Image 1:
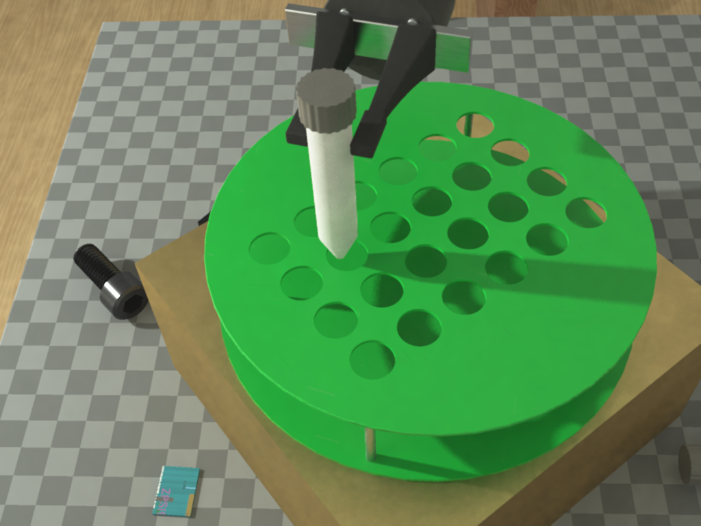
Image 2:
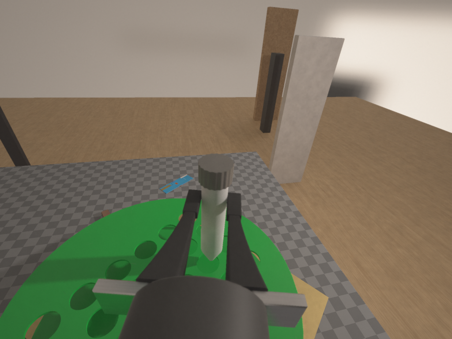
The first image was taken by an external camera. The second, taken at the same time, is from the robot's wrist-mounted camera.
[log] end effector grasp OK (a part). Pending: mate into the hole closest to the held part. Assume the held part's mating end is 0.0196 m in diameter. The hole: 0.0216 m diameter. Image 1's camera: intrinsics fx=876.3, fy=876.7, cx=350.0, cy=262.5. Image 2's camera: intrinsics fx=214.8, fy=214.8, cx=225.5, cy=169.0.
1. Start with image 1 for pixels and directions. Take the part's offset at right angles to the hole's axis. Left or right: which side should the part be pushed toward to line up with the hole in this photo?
right

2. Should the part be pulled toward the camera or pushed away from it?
pushed
